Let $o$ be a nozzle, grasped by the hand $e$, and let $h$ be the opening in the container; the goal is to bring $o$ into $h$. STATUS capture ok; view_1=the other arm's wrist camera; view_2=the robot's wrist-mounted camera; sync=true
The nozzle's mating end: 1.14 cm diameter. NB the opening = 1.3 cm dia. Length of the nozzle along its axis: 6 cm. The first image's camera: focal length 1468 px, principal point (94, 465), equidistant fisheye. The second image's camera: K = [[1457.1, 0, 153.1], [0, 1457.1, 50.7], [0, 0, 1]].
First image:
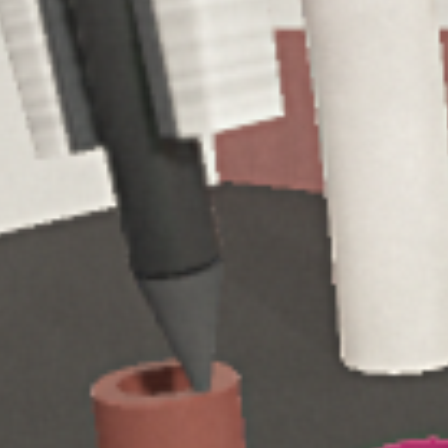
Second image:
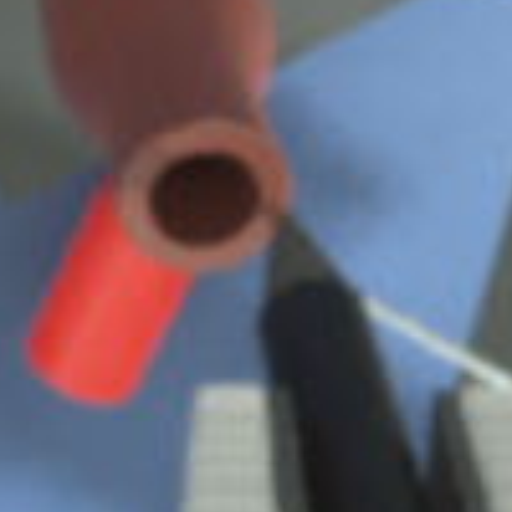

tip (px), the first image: (202, 389)
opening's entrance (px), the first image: (164, 380)
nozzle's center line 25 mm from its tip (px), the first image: (164, 203)
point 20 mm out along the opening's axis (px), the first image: (147, 234)
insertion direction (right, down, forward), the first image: [0.12, 0.93, 0.33]
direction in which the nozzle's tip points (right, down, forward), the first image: [0.21, 0.90, 0.38]
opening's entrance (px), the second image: (203, 200)
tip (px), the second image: (284, 219)
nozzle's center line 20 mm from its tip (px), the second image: (317, 342)
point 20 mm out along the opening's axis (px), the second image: (233, 305)
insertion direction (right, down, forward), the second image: [-0.12, -0.43, 0.89]
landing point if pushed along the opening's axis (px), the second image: (283, 216)
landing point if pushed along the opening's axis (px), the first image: (203, 394)
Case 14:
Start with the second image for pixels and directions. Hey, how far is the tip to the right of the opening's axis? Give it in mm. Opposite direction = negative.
7.9
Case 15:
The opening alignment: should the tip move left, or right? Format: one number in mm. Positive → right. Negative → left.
-7.9
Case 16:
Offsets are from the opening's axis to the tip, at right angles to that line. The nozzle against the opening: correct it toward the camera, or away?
toward the camera
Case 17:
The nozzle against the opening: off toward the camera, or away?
away
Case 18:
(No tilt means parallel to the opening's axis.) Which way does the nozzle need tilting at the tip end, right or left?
Left
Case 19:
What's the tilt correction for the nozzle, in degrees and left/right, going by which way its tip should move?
3.1° left
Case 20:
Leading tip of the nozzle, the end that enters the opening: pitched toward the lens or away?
Toward the lens
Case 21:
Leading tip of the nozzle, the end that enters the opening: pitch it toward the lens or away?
Away
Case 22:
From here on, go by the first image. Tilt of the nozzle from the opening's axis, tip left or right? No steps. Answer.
right
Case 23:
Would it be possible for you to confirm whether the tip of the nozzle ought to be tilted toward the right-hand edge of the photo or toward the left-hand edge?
It ought to be tilted toward the left-hand edge.
